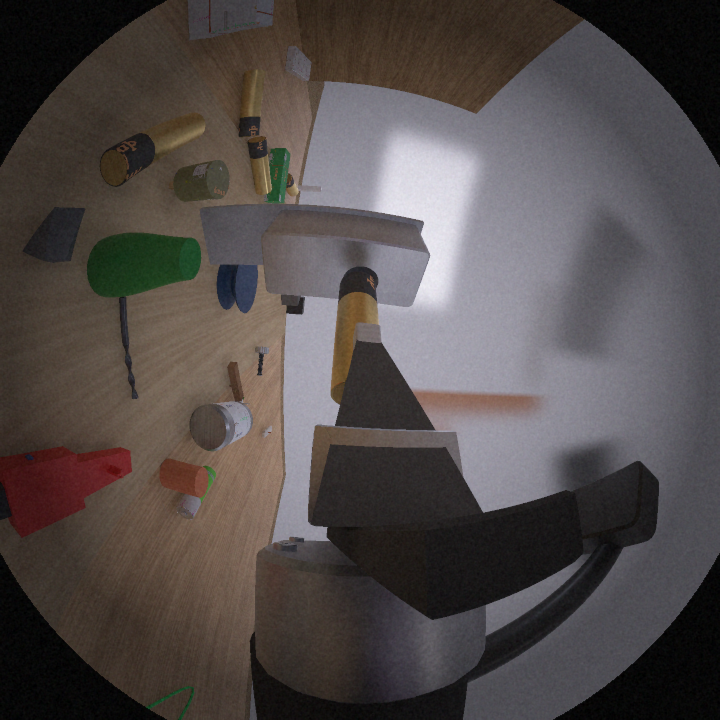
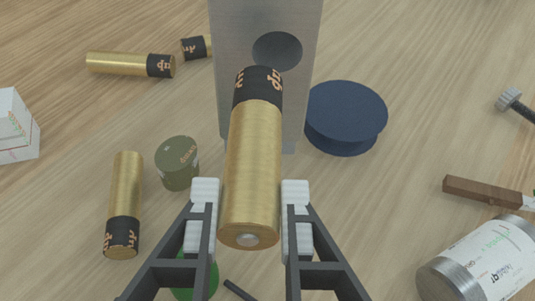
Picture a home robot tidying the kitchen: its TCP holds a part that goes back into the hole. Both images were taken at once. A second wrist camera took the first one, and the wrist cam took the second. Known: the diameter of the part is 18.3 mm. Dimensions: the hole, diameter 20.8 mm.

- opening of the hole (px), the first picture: (360, 281)
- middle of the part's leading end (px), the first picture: (357, 286)
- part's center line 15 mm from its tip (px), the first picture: (357, 303)
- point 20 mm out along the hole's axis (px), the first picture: (360, 303)
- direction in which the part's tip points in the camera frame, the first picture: [-0.01, -0.76, 0.65]
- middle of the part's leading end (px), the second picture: (259, 82)
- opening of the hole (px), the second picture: (277, 52)
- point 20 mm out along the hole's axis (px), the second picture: (278, 87)
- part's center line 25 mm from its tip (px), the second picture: (255, 132)
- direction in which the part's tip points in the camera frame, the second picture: [0.04, -0.78, 0.62]
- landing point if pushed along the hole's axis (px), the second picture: (259, 57)
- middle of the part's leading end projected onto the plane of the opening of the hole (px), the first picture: (357, 270)
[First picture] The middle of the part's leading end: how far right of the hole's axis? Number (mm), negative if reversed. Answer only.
-1.5
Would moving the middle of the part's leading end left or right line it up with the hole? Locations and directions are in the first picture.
right
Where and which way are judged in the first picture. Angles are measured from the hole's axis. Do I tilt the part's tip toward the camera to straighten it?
Yes.
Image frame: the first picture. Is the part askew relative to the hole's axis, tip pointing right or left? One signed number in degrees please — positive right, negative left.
-0.3
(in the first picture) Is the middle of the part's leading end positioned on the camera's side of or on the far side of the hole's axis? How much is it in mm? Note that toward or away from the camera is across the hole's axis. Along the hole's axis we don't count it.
7.4 mm to the camera's side
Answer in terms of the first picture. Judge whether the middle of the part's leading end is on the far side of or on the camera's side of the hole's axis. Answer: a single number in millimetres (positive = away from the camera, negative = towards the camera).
-7.4
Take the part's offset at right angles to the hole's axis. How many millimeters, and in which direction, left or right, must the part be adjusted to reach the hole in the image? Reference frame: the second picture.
7.2 mm, right
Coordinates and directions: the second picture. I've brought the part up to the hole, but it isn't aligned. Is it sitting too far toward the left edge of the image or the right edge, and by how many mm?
The left edge, 7.2 mm
